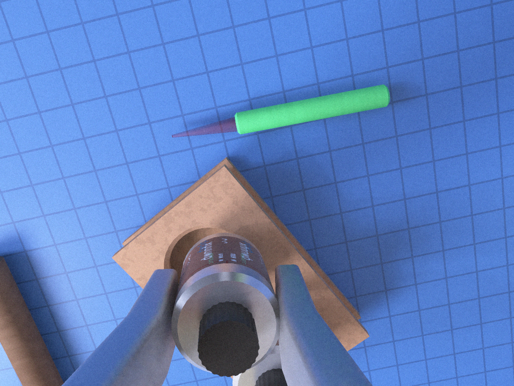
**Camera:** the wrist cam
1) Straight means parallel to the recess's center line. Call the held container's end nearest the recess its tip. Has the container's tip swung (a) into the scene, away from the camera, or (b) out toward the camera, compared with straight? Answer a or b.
a
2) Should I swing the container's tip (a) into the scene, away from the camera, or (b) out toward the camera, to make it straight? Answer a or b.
b
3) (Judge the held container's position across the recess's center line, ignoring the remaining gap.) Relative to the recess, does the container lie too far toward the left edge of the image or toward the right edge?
It lies too far toward the right edge.
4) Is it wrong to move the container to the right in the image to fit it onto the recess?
Yes
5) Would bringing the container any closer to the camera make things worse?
Yes
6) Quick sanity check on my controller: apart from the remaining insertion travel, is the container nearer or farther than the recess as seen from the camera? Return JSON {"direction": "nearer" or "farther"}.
{"direction": "nearer"}
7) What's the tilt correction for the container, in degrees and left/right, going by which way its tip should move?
4° right
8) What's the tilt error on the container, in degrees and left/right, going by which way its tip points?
4° left
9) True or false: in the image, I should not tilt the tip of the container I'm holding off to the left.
True
